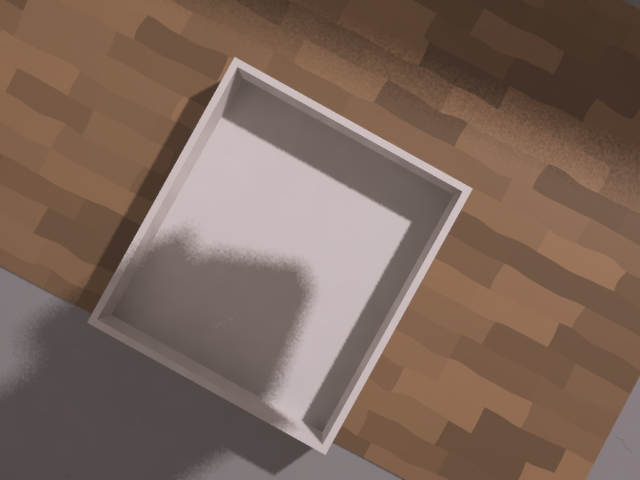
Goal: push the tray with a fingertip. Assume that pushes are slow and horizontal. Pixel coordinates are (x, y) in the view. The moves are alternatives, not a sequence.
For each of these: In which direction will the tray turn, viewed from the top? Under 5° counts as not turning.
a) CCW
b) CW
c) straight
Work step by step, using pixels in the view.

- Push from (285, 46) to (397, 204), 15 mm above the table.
Center of mass: (282, 254)
Looking along the push, its line passes 69 mm left of the center of mass.
Pushing on the left turns it clockwise.
Answer: b

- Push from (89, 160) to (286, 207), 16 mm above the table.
Center of mass: (282, 254)
Looking along the push, its line passes 26 mm left of the center of mass.
Pushing on the left turns it clockwise.
Answer: b
